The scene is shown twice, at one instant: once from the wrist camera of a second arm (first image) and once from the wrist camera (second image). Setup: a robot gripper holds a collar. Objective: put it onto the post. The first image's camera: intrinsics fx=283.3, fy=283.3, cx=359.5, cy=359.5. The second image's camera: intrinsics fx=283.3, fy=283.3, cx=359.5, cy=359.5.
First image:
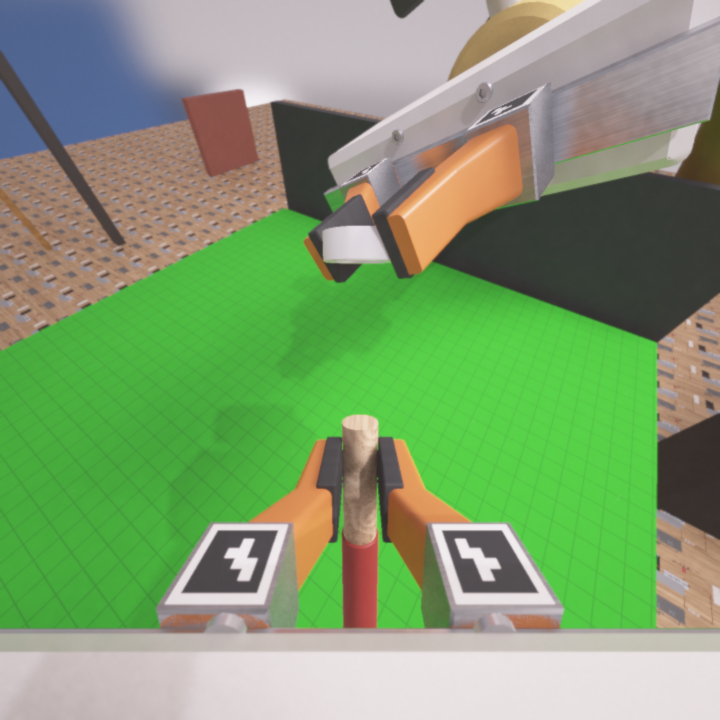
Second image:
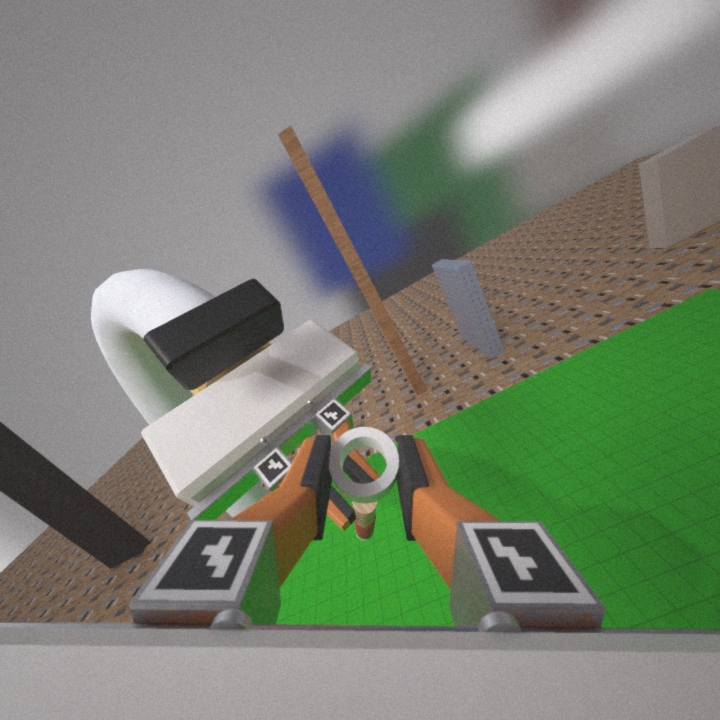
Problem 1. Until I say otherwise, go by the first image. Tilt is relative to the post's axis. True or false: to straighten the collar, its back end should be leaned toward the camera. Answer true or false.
false
